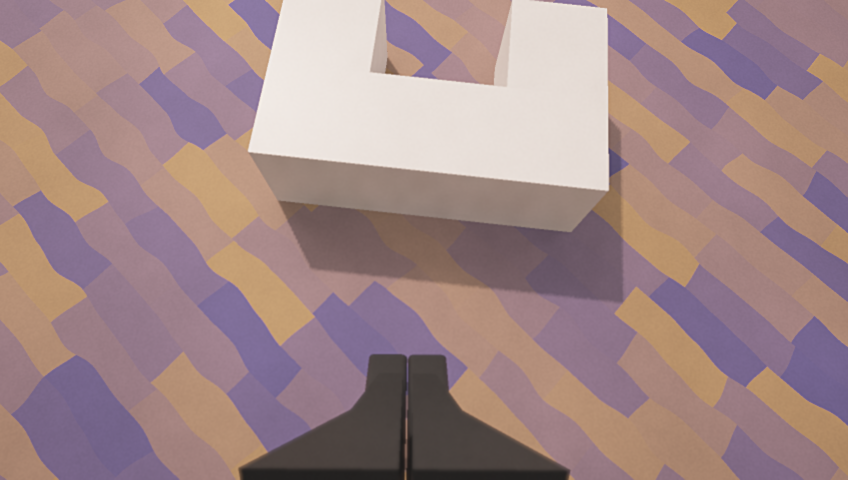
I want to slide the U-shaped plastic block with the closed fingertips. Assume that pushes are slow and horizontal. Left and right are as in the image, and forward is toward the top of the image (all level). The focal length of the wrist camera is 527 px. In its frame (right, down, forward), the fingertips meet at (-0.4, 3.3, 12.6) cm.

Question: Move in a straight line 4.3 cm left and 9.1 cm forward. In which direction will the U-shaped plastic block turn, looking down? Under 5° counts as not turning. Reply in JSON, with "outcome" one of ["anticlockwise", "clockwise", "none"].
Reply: {"outcome": "clockwise"}

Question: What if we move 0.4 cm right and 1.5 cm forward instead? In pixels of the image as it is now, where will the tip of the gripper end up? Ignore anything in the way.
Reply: (425, 315)

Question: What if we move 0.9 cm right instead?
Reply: (443, 379)

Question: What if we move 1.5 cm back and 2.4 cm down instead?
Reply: (406, 441)
